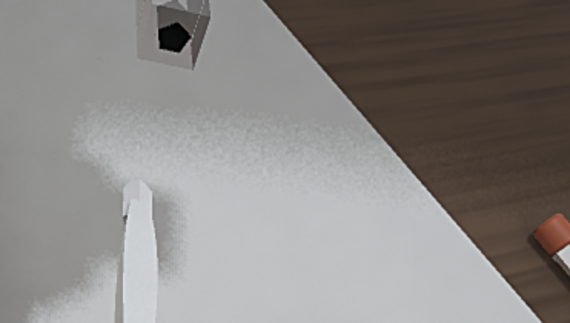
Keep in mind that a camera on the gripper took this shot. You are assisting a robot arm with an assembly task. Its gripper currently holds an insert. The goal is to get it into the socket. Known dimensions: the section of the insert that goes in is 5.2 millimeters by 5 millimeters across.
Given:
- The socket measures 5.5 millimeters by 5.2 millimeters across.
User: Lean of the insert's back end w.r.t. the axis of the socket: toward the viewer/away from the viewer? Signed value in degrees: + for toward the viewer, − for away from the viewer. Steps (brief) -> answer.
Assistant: Tip at (137, 184)
30 mm back along its center line: (135, 308)
If it were straight, that would be at (139, 306)
The difference has a component of 2.2 px away from the viewer
At about 4.1 px/mm, that's 2.2 / 4.1 = 0.5 mm
Its back end leans asin(0.5 / 30) = 1° that way, so its tip points toward the viewer
=> -1

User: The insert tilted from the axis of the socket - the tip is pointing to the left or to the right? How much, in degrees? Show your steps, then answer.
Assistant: Tip at (137, 184)
30 mm back along its center line: (135, 308)
If it were straight, that would be at (139, 306)
The difference has a component of 4.5 px to the left
At about 6.12 px/mm, that's 4.5 / 6.12 = 0.7 mm
Its back end leans asin(0.7 / 30) = 1° that way, so its tip points to the right
=> 1° right

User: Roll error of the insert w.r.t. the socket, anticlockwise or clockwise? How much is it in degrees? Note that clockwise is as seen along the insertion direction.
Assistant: 4° anticlockwise

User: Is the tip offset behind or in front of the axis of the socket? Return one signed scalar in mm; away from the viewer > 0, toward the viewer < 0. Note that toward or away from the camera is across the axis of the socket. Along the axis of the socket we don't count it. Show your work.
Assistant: Tip at (137, 184), socket at (173, 38)
Gap along the axis ≈ 0.2 mm
Pushed straight in, it lands at (137, 184)
Its miss has a component of 143.1 px away from the viewer
Scale that way ≈ 4.89 px/mm
Offset = 143.1 / 4.89 = 29.3 mm
=> 29.3

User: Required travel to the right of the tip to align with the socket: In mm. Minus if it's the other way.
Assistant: 7.2

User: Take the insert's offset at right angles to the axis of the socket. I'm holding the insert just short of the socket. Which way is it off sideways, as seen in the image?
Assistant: Left.

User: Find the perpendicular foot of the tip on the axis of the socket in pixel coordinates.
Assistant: (173, 38)
